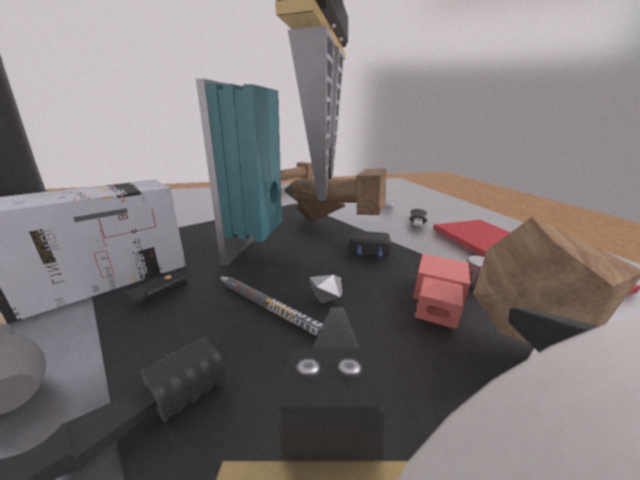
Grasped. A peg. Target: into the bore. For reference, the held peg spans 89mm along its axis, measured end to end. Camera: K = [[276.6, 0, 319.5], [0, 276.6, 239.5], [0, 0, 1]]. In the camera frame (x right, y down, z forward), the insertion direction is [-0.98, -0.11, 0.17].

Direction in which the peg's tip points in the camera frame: [-0.93, -0.07, 0.35]
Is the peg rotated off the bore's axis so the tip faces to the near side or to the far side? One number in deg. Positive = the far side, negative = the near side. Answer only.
10
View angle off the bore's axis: 70°
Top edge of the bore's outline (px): [274, 180]
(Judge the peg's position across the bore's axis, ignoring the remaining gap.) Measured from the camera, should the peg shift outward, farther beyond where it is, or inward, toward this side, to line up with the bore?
Inward
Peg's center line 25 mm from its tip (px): [310, 190]
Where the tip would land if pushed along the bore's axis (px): [280, 189]
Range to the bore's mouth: 24.7 cm
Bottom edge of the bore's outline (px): [273, 204]
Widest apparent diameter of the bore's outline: 24 px
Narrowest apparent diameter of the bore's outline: 8 px
